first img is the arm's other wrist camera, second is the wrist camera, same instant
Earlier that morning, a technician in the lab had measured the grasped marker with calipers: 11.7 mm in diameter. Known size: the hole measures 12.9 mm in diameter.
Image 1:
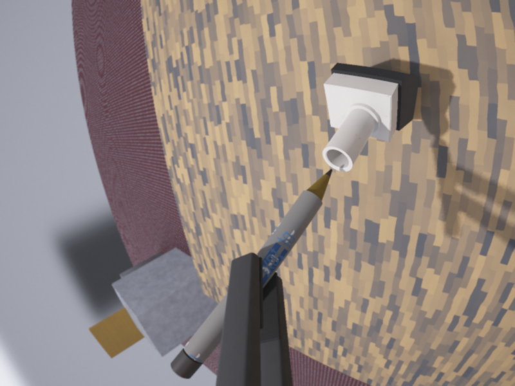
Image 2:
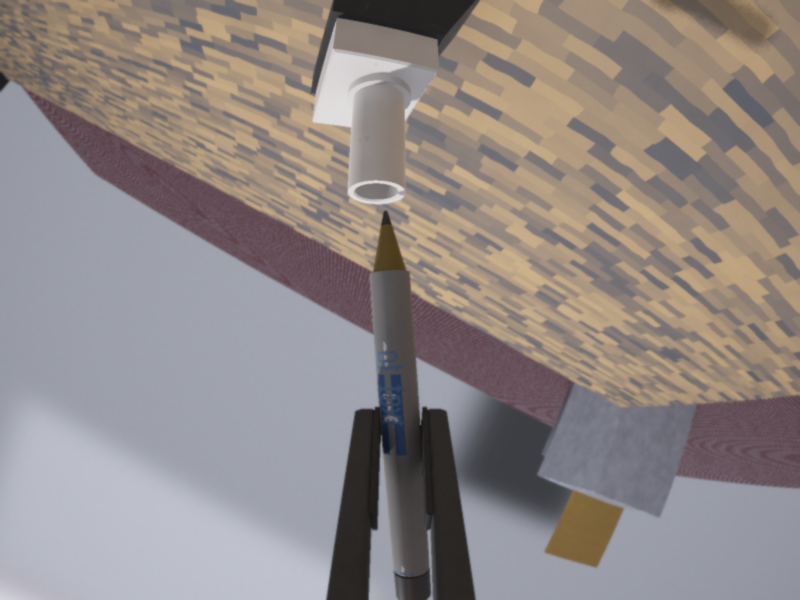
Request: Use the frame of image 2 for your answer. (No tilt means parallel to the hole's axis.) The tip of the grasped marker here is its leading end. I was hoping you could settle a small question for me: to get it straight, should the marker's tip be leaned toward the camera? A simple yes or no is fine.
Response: No
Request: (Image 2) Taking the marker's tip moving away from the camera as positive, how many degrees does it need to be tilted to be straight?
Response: 4°
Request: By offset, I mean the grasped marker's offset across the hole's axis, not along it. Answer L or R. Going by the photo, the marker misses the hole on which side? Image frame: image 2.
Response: R
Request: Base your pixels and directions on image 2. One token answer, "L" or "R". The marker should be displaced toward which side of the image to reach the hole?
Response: L
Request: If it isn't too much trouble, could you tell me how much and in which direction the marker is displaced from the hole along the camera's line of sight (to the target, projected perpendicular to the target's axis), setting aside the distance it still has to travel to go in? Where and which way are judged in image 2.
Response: 2.0 mm away from the camera
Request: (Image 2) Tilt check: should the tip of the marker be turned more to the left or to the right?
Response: right
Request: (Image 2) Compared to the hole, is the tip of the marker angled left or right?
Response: Left.
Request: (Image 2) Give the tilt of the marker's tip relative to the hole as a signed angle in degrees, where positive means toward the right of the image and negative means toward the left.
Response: -4°
